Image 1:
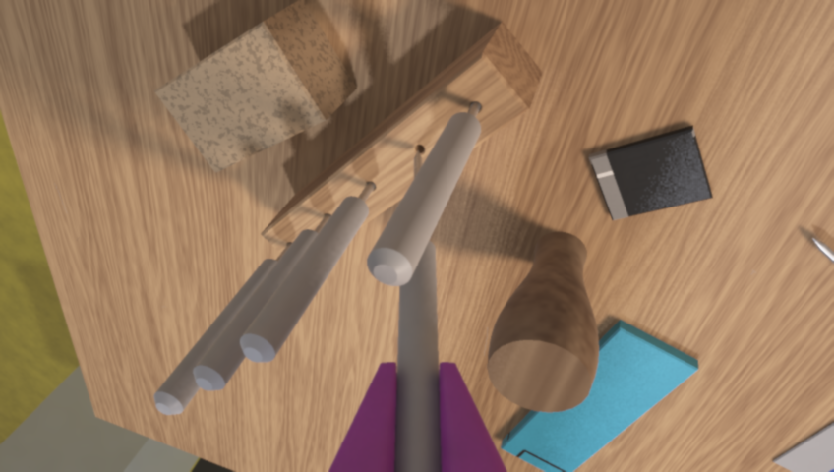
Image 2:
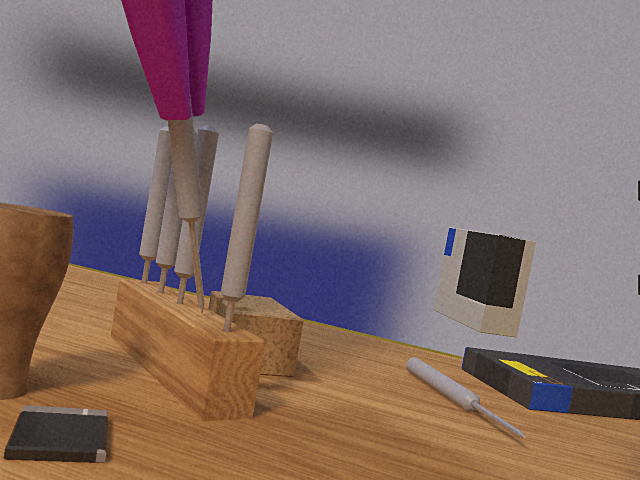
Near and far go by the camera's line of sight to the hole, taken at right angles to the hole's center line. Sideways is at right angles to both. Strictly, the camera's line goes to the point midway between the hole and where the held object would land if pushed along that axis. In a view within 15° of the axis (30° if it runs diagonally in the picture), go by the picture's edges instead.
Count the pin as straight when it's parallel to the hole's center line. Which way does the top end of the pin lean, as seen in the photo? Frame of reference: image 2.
Left
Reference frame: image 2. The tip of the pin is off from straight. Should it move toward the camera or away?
toward
